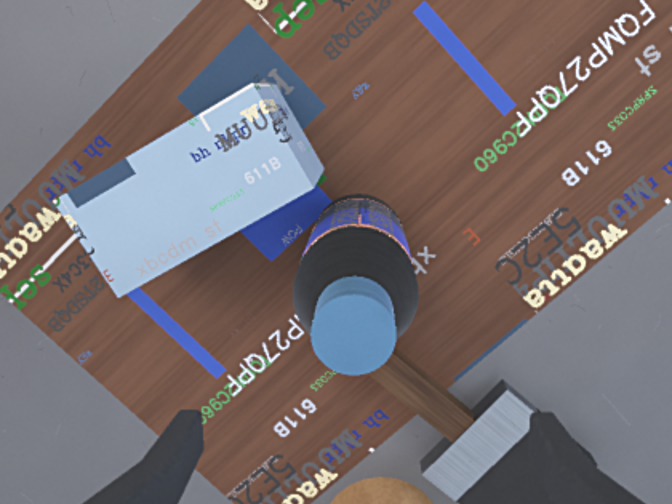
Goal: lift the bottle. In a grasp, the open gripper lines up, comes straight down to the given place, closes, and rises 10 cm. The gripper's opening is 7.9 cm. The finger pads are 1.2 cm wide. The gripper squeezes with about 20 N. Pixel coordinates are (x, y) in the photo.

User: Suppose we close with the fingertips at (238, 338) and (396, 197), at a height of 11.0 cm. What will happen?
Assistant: A finger catches its edge, and pushes it aside.
